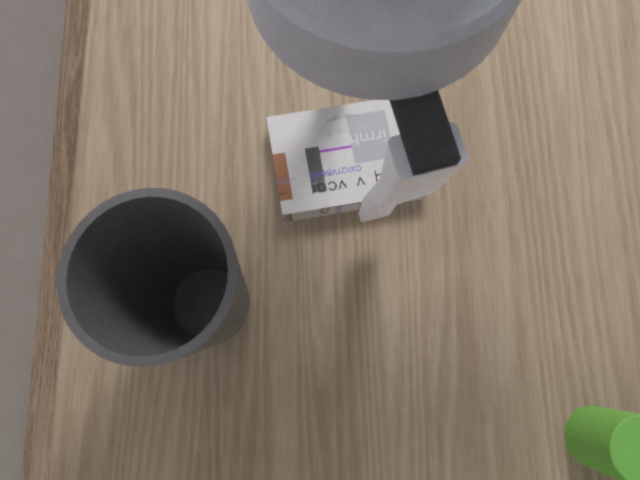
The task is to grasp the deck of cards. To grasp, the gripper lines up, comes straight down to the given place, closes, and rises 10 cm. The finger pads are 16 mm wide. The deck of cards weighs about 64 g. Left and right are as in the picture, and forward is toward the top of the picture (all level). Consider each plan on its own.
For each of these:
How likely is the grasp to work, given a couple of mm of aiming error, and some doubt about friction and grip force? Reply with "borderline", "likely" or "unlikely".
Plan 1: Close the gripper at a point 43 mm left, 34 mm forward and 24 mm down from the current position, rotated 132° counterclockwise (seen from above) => unlikely
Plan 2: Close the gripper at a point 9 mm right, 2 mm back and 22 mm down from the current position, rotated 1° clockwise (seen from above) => borderline
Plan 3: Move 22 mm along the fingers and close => likely
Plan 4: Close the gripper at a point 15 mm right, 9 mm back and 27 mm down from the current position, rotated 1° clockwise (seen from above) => unlikely
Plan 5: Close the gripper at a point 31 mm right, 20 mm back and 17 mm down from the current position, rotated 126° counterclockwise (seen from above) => unlikely
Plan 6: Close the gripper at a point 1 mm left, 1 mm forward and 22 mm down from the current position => likely
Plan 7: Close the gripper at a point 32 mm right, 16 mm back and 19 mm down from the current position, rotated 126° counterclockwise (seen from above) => unlikely
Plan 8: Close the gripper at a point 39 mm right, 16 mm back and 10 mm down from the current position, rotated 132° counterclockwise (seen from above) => unlikely
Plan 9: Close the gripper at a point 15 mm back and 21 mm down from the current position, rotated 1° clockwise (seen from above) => unlikely
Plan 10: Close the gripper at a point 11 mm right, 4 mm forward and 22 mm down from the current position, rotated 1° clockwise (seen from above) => likely
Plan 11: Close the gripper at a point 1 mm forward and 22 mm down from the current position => likely
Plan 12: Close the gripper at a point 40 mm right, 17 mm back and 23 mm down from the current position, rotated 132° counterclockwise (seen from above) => unlikely
